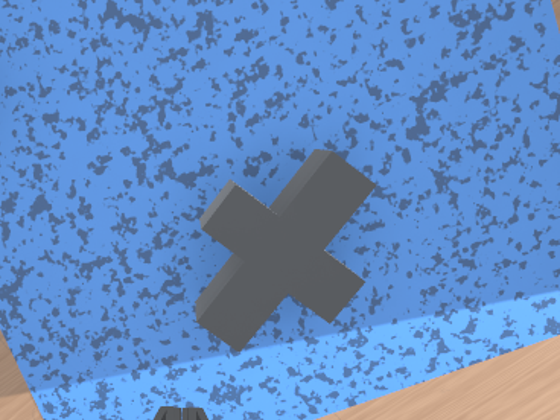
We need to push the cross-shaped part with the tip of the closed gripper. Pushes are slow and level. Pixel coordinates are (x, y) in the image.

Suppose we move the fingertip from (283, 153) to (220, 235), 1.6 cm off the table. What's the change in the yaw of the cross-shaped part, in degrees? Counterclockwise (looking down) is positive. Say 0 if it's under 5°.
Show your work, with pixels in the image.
In the image, it goes mostly down.
The center of mass is at (278, 248).
The push's line passes left of the center of mass.
Pushing down, left of the center of mass, turns it counterclockwise.
Answer: 35
